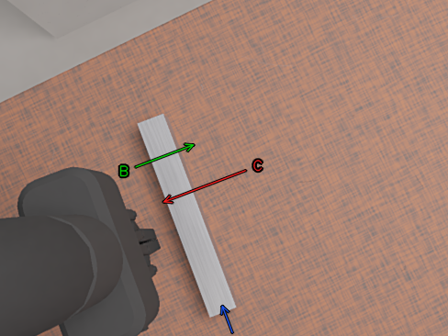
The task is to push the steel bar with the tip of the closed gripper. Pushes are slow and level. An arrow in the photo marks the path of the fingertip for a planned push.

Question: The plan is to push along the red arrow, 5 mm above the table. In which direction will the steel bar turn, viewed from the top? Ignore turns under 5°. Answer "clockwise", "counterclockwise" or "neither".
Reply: counterclockwise
